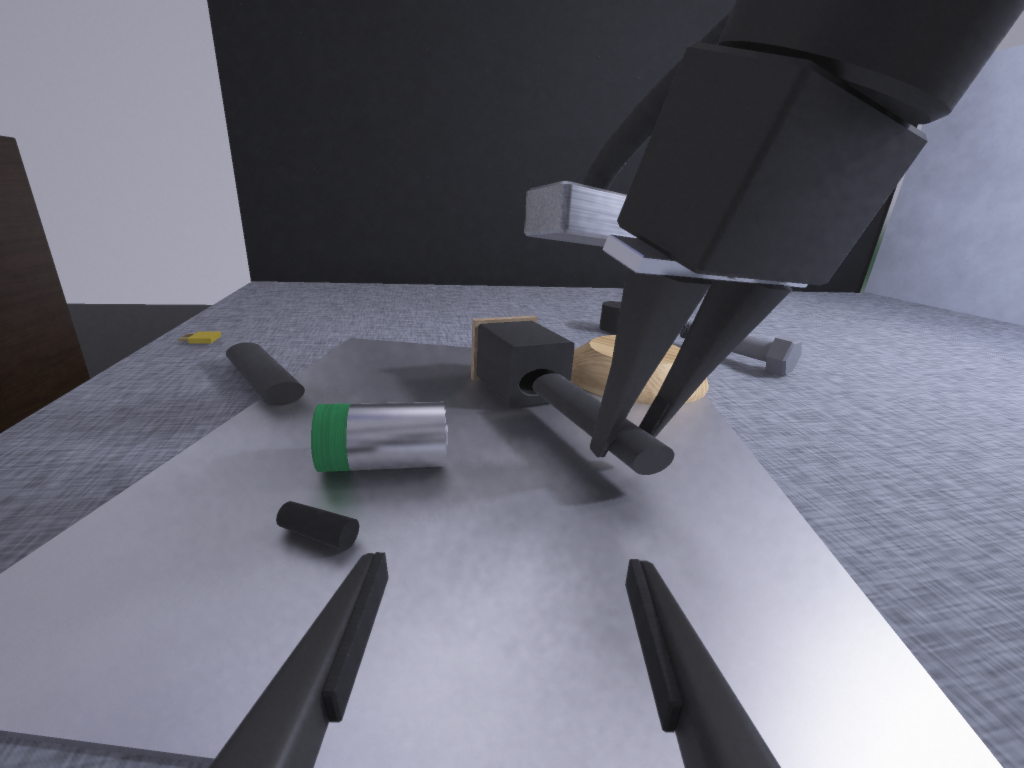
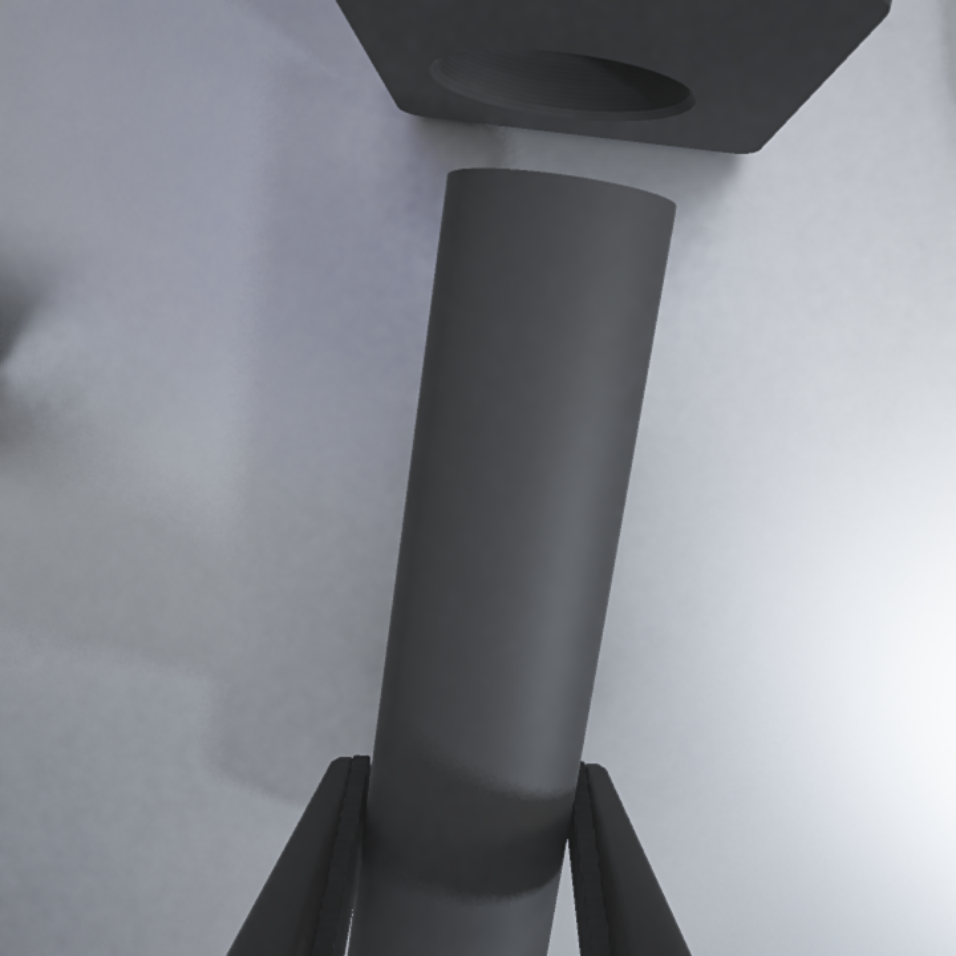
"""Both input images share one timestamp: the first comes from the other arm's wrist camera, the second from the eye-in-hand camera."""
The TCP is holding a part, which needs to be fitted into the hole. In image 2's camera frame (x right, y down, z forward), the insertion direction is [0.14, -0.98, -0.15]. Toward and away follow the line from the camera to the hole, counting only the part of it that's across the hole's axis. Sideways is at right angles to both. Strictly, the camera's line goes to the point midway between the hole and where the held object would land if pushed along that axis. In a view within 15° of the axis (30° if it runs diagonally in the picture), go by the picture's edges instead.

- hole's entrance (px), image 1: (538, 382)
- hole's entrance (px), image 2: (560, 88)
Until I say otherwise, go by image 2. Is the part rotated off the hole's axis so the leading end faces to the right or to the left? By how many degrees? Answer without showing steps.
0 deg
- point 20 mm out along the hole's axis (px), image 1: (553, 393)
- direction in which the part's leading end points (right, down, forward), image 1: [-0.43, -0.37, 0.83]
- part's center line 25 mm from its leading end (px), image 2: (527, 417)
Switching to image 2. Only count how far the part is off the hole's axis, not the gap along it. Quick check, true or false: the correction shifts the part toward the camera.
False
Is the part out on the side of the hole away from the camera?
No
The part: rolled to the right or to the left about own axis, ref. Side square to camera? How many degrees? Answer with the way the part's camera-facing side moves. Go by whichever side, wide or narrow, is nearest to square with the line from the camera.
4 deg right
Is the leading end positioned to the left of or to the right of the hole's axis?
right
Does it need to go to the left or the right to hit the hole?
left
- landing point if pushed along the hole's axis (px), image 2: (578, 81)
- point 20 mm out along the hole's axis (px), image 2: (533, 272)
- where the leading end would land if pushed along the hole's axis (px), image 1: (541, 378)
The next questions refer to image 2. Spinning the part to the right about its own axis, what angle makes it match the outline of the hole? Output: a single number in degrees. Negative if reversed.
-5
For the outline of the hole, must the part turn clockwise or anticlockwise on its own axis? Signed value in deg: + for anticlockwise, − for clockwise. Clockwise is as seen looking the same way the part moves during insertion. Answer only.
5
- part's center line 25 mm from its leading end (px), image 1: (570, 399)
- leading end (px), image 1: (549, 384)
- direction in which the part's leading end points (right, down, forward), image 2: [0.14, -0.98, -0.15]
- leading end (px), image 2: (561, 192)
